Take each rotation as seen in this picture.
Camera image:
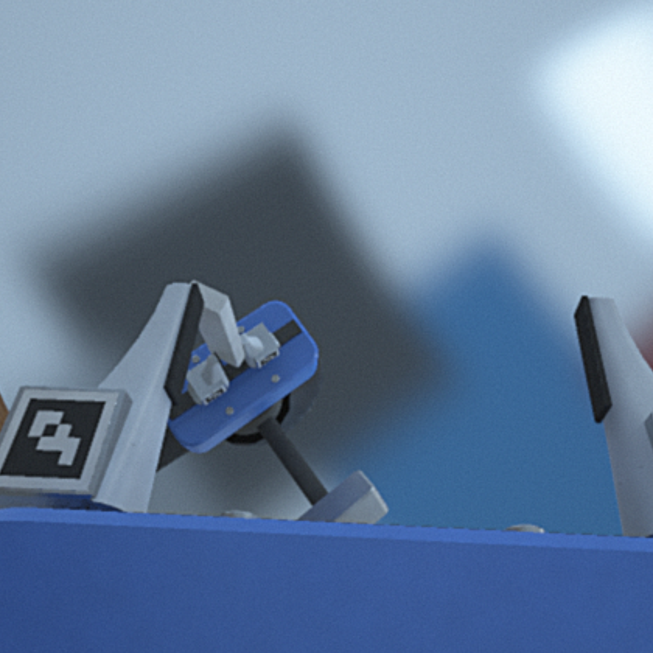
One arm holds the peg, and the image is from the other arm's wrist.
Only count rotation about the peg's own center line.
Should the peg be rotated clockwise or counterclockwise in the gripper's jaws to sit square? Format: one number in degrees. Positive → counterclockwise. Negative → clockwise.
-29
